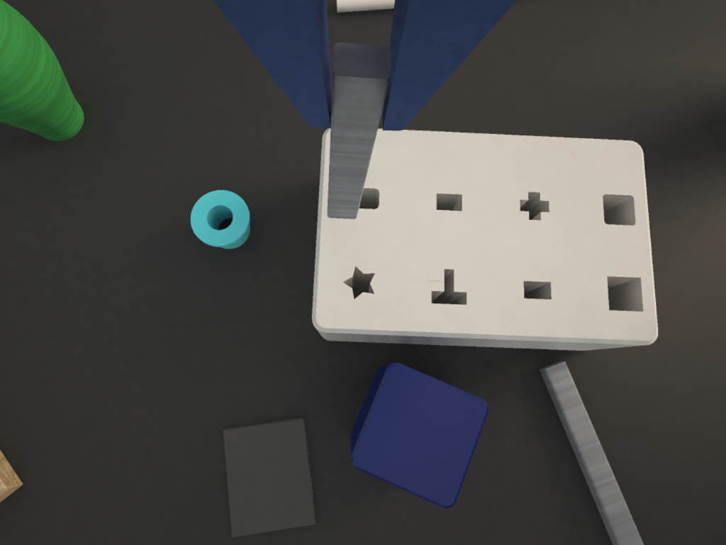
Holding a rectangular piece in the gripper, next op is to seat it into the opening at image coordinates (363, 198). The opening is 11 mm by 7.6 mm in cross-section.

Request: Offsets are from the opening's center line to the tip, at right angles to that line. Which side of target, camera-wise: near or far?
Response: Near.

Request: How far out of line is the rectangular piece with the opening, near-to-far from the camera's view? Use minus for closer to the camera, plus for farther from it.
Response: -8 mm

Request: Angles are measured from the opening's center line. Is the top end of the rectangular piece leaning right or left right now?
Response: Right

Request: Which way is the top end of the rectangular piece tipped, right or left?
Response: It's tipped right.

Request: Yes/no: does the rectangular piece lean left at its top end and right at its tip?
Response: no

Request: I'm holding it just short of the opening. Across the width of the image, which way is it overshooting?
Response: To the left.

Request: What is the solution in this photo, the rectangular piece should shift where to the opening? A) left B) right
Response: B
